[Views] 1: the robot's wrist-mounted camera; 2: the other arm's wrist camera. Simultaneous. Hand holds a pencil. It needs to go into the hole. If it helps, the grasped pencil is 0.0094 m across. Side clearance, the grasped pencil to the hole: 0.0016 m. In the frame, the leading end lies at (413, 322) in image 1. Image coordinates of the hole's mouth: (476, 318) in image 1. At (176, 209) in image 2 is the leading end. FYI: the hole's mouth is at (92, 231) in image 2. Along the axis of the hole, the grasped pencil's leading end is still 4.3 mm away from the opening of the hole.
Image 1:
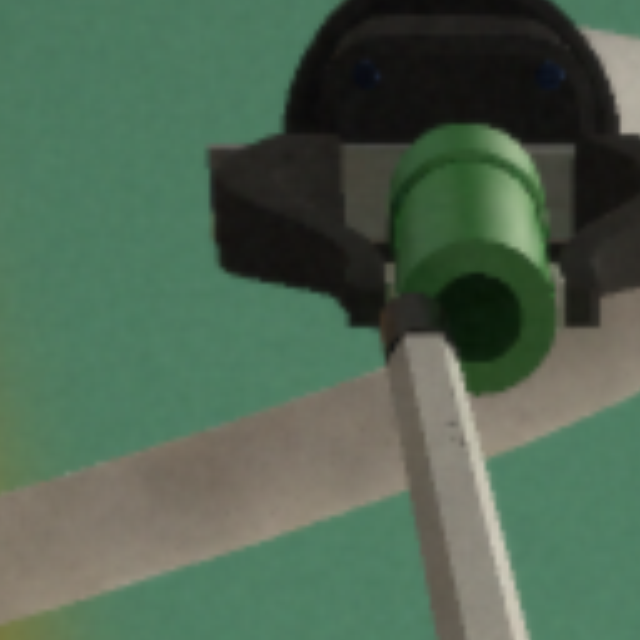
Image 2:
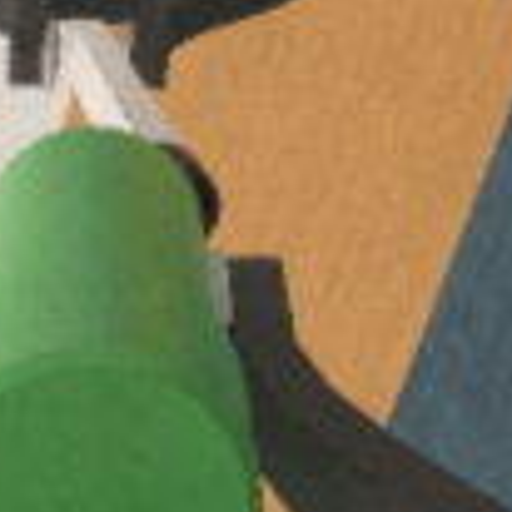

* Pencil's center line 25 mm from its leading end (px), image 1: (431, 403)
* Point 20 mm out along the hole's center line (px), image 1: (481, 366)
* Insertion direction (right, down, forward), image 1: [-0.07, -0.51, 0.86]
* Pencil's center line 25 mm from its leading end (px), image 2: (150, 161)
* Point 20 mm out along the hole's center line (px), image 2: (92, 171)
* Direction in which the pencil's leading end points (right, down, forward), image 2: [0.11, 0.25, -0.96]
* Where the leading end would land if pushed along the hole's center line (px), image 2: (178, 223)
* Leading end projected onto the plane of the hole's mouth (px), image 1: (413, 312)

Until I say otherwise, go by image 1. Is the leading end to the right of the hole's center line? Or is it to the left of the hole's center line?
Left

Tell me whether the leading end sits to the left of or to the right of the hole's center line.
Left

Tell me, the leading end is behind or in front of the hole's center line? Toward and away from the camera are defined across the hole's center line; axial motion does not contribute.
In front

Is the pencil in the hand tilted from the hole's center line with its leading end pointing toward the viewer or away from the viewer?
Toward

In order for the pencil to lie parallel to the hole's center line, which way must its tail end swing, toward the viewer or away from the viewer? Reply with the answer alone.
Toward

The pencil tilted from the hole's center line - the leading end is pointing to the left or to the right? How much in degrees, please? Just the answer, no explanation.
5° left

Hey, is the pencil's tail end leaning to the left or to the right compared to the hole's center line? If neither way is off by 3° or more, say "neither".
Right
